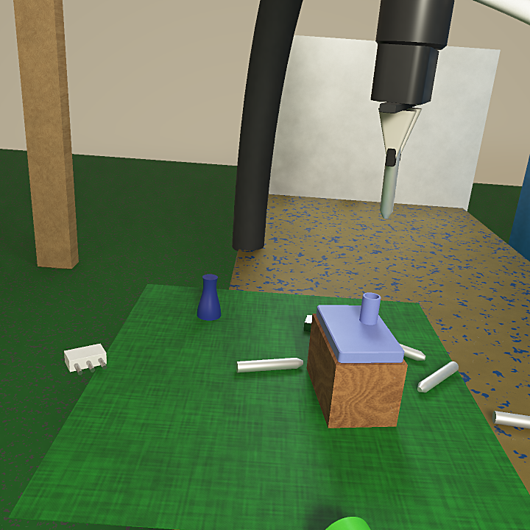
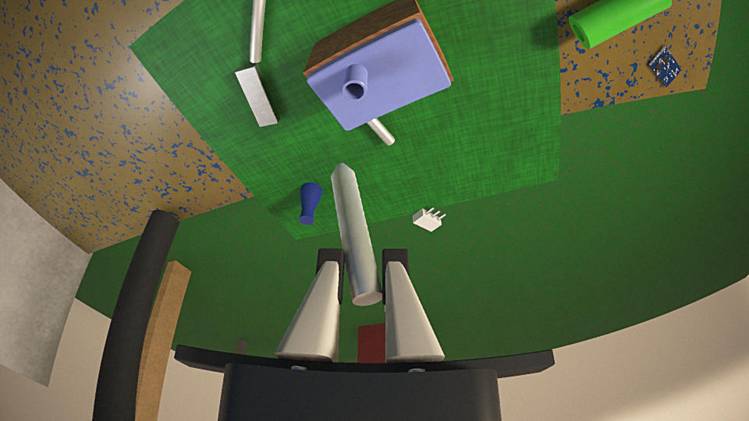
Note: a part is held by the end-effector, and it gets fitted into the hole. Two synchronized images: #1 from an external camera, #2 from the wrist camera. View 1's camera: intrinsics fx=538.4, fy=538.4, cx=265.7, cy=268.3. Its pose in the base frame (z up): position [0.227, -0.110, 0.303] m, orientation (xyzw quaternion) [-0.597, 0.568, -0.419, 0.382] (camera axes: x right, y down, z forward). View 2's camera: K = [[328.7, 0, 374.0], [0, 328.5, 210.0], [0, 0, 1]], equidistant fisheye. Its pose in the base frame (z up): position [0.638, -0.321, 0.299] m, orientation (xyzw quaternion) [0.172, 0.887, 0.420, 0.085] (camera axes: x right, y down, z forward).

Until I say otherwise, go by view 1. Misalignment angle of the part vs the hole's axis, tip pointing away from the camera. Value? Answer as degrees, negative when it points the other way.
12
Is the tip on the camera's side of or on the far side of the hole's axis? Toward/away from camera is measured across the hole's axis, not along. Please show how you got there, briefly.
View 1: tip at [385, 217], hole at [371, 296]
View 2: tip at [341, 166], hole at [354, 91]
Let g be the gap along the axis, d the offset away from view 1's camera, and s the offset to the right in view 1
s ≈ 1.6 mm
In view 1 it looks 71.8 mm out along the axis: 0.92 g + 0.38 d = 71.8
In view 2 it looks -2.6 mm across the axis (right is positive): -0.96 d - 0.28 s = -2.6
Solving: g = 77.1 mm, d = 2.2 mm
Final answer: Far side
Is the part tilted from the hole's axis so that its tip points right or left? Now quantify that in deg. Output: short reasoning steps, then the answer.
Tip at [385, 217]
30 mm back along its center line: [389, 186]
If it were straight, that would be at [390, 184]
The difference has a component of 0.9 px left
At about 1.17 px/mm, that's 0.9 / 1.17 = 0.8 mm
Its rear end leans asin(0.8 / 30) = 2° that way, so its tip points right
Final answer: 2° right
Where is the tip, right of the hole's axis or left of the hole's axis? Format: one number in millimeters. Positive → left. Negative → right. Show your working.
Tip at [385, 217], hole at [371, 296]
Gap along the axis ≈ 76.8 mm
Pushed straight in, it lands at [373, 295]
Its miss has a component of 1.7 px right
Scale that way ≈ 1.07 px/mm
Offset = 1.7 / 1.07 = 1.6 mm
Final answer: -1.6
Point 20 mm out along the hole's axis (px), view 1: [374, 276]
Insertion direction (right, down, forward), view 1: [-0.07, 0.93, 0.36]
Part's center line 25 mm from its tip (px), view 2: [348, 204]
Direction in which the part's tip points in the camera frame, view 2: [-0.20, -0.76, 0.62]
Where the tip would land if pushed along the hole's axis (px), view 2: [350, 89]
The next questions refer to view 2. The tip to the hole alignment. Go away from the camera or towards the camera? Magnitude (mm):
0.9 mm away
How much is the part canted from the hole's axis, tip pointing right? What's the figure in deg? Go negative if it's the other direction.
-12
